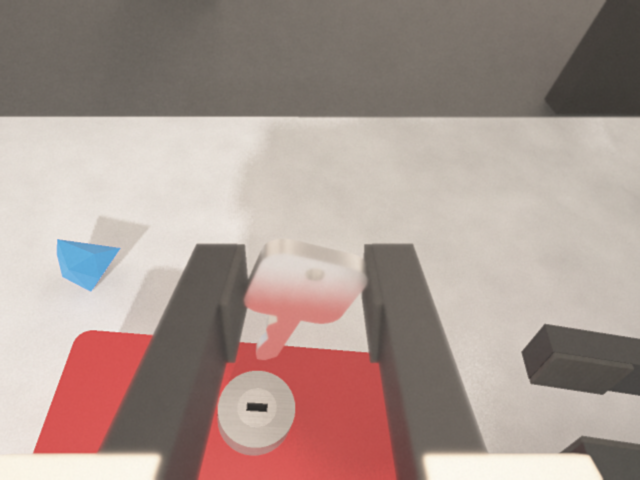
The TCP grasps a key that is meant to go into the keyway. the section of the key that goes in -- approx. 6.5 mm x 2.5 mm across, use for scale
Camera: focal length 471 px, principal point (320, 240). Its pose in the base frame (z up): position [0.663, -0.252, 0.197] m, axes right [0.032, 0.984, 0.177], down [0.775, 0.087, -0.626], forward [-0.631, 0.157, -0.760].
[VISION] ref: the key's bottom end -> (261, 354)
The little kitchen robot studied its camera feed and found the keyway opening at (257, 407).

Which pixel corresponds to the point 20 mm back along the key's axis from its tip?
(285, 315)
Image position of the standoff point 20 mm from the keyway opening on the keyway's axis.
(262, 382)
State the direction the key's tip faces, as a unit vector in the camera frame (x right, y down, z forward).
[-0.35, 0.60, 0.71]
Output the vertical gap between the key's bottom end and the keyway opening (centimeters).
4.05 cm
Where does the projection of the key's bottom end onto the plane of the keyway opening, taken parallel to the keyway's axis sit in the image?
(250, 411)
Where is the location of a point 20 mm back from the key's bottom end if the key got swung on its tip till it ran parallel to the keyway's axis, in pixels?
(268, 314)
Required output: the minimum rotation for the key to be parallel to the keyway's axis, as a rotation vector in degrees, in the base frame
[11, 0, 0]
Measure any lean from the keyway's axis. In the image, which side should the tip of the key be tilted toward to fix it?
Right
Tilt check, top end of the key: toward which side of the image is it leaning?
Right
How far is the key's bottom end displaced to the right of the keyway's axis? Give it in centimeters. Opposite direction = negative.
-0.18
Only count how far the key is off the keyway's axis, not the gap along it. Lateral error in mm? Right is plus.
-1.8 mm
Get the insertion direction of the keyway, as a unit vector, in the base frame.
[0.00, 0.00, -1.00]
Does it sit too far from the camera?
No.
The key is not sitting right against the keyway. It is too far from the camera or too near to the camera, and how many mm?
Too near to the camera, by 1.6 mm.
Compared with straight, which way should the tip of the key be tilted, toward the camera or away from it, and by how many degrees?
Away from the camera, 2°
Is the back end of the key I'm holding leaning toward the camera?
No.
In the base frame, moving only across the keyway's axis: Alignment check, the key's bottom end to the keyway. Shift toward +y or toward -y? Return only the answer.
+y
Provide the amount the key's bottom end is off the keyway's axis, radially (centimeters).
0.24 cm
